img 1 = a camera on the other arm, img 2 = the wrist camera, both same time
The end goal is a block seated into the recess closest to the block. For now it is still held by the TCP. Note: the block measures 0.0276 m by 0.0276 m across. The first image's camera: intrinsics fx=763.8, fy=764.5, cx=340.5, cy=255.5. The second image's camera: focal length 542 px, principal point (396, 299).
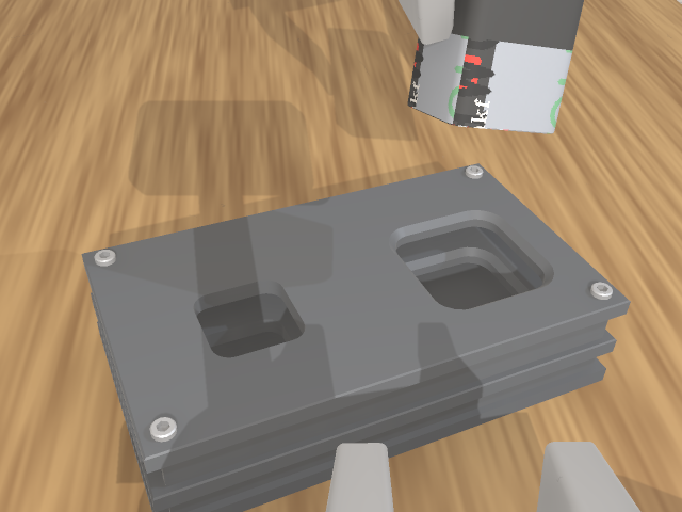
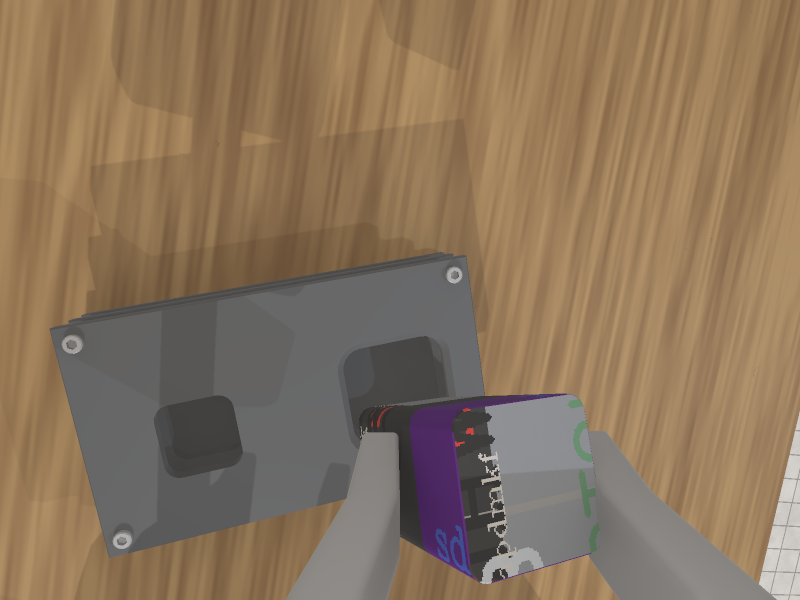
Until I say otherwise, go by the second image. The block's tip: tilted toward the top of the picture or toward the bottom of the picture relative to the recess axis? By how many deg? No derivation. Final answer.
17° down
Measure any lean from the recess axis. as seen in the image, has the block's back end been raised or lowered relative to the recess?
it's been raised.
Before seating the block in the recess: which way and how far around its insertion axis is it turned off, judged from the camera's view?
clockwise 7°
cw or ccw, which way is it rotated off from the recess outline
cw
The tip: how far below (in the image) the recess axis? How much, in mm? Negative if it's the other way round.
3
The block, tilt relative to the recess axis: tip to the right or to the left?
Left
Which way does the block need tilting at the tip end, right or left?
Right
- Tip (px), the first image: (478, 118)
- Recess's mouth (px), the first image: (469, 255)
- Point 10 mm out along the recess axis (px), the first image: (474, 226)
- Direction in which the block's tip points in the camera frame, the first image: [-0.13, 0.94, 0.32]
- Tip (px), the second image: (414, 457)
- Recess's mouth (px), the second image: (399, 392)
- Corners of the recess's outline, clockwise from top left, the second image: (340, 353), (441, 333), (455, 429), (358, 452)
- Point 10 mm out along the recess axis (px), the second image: (406, 402)
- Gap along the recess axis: 45 mm
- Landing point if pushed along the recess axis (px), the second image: (382, 402)
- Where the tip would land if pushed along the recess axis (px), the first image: (454, 265)
